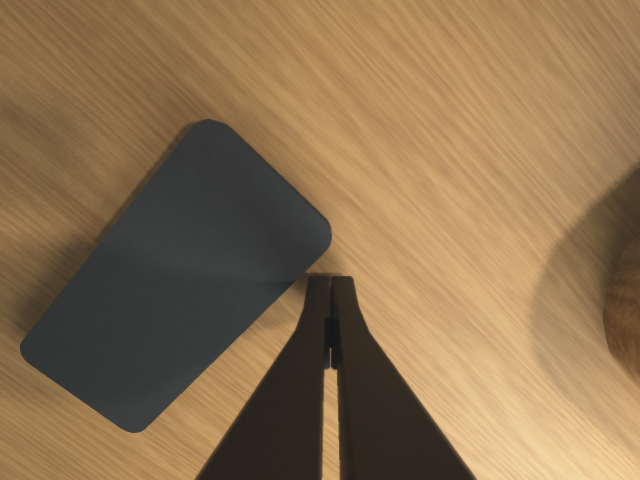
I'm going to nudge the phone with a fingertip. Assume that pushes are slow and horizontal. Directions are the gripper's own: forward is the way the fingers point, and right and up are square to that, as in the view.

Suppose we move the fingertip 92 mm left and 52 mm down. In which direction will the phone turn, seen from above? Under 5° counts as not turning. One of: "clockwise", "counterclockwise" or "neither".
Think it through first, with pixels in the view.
The push goes from [330, 296] to [143, 390].
In the view, it goes mostly left.
The center of mass is at [170, 294].
The push's line passes below the center of mass.
Pushing left, below the center of mass, turns it clockwise.
Answer: clockwise

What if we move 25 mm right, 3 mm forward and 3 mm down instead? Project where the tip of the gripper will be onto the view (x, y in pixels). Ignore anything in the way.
[386, 301]
